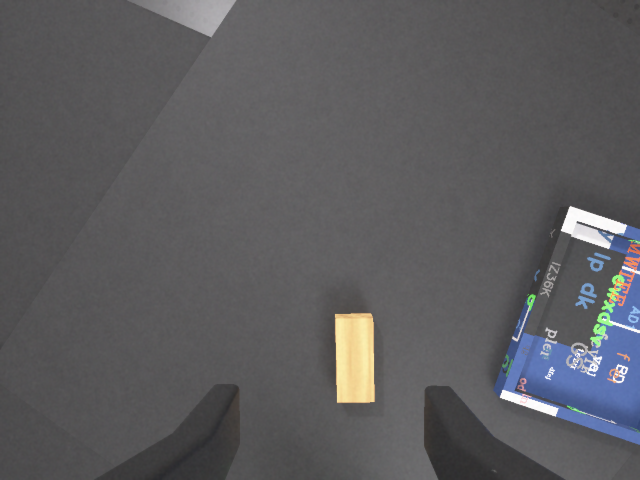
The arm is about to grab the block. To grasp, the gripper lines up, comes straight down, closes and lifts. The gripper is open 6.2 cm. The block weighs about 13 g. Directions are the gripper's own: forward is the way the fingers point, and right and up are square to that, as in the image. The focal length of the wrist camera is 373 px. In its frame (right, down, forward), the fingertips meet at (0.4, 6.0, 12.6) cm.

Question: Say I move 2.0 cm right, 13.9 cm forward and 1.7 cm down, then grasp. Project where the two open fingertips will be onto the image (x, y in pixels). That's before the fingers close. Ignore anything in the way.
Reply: (315, 340) and (402, 340)

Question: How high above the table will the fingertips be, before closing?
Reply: 0.8 cm

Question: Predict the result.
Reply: It's held firmly, and lifts cleanly.

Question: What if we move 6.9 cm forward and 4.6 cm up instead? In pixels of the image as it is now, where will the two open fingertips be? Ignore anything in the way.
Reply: (271, 261) and (391, 261)

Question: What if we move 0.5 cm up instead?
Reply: (239, 403) and (424, 405)

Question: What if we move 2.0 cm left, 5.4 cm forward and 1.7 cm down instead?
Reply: (225, 394) and (353, 395)

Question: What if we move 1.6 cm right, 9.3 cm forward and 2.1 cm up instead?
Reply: (304, 300) and (411, 300)

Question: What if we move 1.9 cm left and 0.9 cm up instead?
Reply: (182, 390) and (366, 391)

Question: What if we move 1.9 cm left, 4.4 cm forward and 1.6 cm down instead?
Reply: (223, 401) and (358, 402)

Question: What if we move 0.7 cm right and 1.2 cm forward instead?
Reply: (265, 399) and (433, 401)

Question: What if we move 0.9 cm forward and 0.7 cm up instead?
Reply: (245, 383) and (417, 384)
